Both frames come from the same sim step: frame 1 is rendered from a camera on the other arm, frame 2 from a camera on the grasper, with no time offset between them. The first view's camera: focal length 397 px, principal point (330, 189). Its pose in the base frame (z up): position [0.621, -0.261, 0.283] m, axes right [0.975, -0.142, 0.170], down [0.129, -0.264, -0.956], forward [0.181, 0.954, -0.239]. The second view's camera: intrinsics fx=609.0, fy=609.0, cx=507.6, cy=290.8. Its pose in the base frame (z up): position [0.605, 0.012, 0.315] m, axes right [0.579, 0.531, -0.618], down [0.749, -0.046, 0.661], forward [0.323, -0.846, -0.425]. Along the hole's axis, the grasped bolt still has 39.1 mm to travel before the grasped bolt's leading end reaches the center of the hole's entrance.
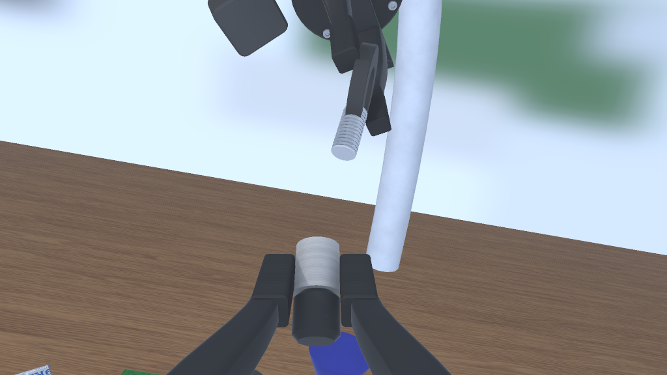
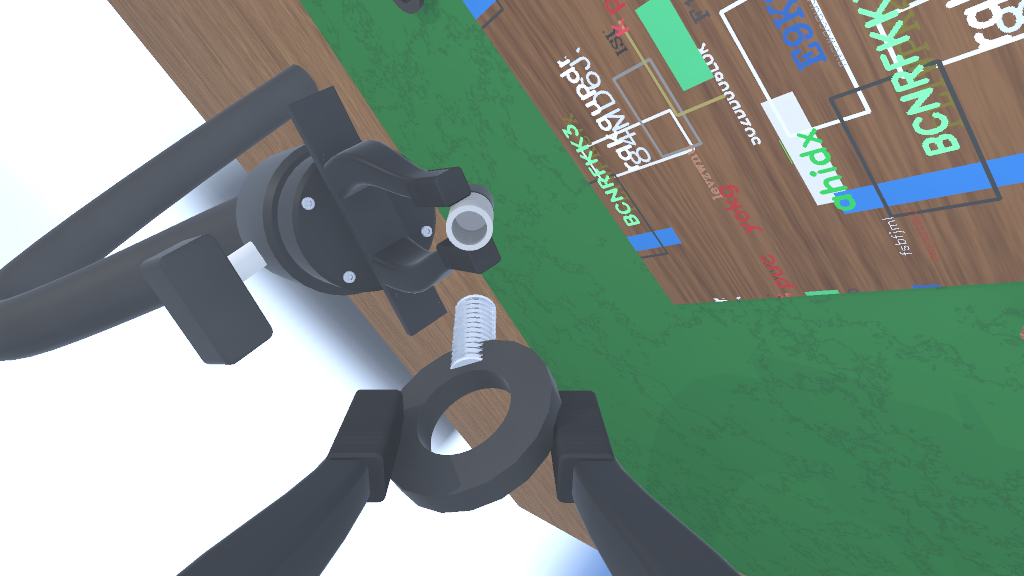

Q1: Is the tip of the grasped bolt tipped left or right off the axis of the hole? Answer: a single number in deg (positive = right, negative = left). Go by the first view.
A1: -15
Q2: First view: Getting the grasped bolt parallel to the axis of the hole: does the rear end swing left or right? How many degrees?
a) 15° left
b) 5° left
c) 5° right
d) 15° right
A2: a
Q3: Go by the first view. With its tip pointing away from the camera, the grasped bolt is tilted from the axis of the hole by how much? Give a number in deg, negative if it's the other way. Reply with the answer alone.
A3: 7
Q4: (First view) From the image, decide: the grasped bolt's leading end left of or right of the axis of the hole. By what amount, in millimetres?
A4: 8.8 mm right
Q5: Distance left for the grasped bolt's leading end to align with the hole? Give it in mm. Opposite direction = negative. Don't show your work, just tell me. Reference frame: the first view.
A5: 8.8
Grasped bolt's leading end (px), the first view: (343, 153)
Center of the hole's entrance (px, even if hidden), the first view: (317, 246)
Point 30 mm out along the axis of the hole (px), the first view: (319, 173)
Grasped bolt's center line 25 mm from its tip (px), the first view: (357, 104)
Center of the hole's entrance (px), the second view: (469, 228)
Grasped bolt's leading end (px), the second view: (476, 309)
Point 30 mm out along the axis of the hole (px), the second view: (463, 263)
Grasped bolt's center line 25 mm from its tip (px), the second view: (471, 388)
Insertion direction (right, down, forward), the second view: [-0.01, -0.39, 0.92]
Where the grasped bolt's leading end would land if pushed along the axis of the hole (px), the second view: (480, 254)
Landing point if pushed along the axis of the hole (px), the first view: (345, 246)
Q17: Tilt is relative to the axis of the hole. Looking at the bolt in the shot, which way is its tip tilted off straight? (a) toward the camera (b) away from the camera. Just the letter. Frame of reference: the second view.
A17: a
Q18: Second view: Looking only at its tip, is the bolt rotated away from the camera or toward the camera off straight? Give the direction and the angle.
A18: Toward the camera, 16°
